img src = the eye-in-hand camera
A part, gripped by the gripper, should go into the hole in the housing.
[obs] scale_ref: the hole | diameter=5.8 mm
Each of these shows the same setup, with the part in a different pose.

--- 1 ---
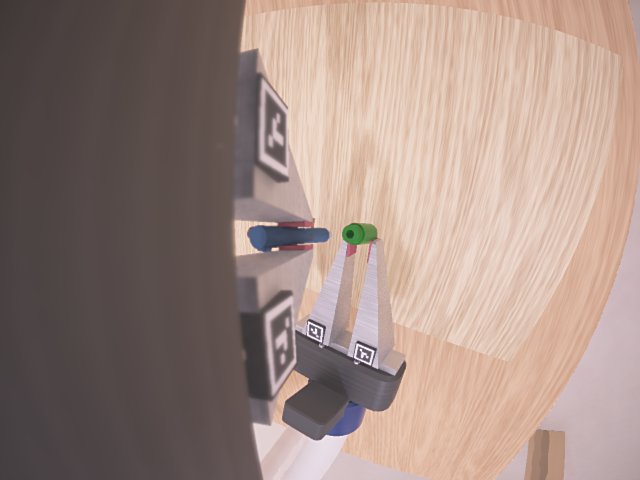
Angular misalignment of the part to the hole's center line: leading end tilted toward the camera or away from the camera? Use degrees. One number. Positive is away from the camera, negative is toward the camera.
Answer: 0

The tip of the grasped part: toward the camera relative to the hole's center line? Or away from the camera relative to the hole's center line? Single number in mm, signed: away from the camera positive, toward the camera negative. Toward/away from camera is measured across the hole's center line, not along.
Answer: 0.0

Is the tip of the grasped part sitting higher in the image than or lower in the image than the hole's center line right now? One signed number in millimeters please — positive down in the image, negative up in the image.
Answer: 0.0
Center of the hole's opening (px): [350, 234]
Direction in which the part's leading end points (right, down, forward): [0.53, -0.03, 0.85]

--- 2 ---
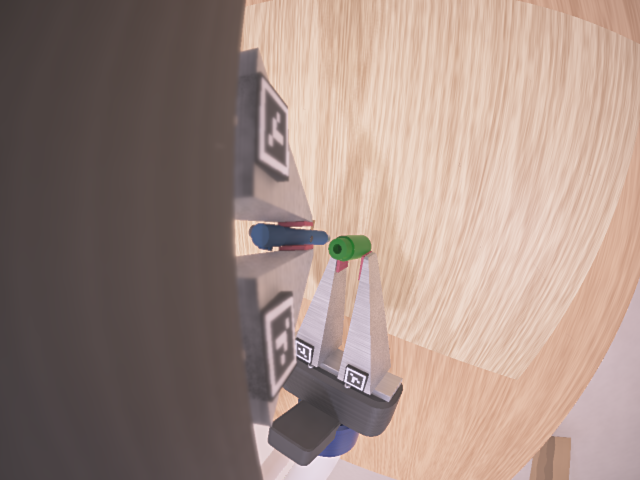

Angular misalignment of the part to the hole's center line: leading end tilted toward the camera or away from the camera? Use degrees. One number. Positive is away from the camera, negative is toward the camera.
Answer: 4

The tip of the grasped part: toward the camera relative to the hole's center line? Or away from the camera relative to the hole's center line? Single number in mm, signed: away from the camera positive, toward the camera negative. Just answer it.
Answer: 5.4

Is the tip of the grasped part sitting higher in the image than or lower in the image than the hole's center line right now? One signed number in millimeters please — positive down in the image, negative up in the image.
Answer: -6.5
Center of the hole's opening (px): [337, 249]
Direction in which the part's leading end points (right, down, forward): [0.49, 0.02, 0.87]

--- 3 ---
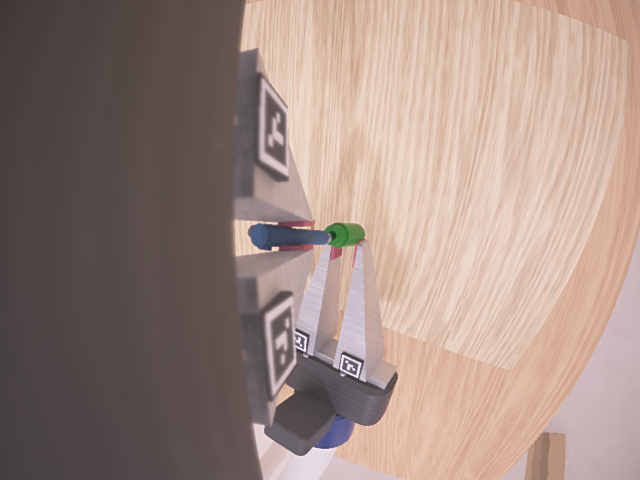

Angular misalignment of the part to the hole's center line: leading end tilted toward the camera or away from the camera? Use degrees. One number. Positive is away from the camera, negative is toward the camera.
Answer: 1

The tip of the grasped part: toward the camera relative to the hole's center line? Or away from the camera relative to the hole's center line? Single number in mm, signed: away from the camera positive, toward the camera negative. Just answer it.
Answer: 0.2

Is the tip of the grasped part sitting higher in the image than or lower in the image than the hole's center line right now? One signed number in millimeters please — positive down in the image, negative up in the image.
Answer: 1.4
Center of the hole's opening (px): [332, 235]
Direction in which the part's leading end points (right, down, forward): [0.51, 0.01, 0.86]

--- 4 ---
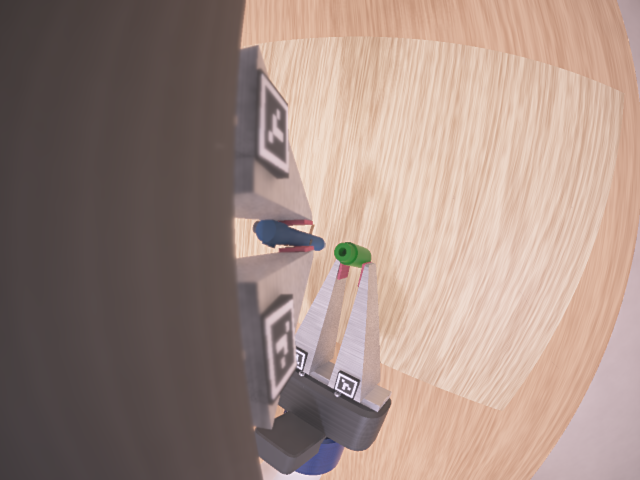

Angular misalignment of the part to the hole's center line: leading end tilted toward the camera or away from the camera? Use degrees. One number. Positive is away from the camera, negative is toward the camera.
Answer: 8

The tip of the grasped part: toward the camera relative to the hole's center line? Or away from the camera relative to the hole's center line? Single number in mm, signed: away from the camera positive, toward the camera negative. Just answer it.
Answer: 3.3

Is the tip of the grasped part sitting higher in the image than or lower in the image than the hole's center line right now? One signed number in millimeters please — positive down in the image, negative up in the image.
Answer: -0.6
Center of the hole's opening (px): [342, 252]
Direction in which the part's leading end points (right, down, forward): [0.40, 0.12, 0.91]
